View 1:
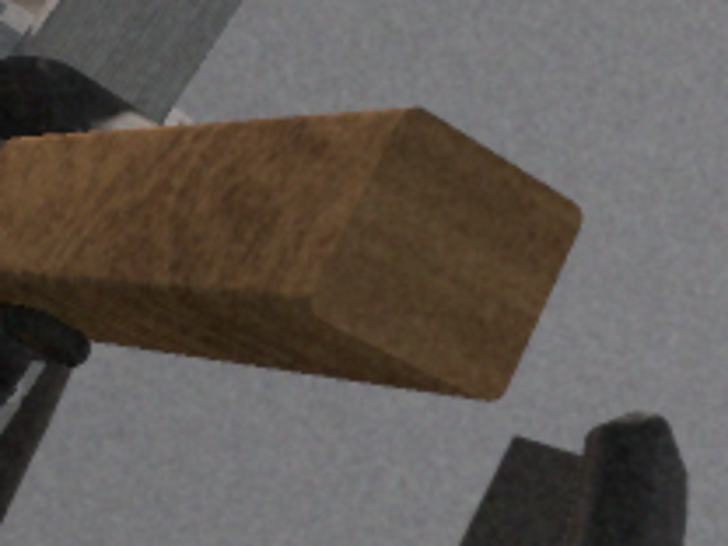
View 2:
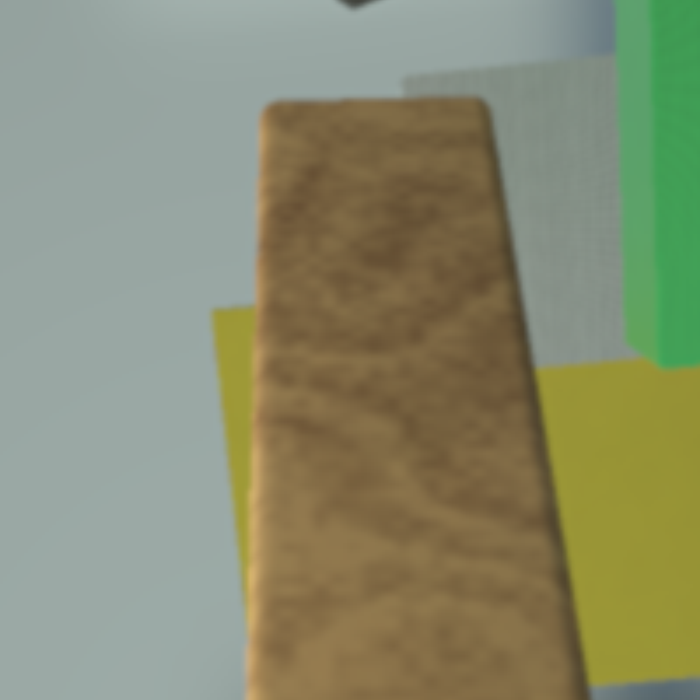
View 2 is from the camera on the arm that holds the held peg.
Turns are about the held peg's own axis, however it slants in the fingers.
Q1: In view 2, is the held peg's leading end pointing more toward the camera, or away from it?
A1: Away

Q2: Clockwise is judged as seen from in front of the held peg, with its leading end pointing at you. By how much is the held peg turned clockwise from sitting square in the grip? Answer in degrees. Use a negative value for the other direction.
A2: -4

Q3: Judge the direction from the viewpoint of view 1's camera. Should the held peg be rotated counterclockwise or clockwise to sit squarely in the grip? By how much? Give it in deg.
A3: Clockwise, 4 degrees

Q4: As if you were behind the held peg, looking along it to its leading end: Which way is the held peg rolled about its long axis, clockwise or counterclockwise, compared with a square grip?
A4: Clockwise
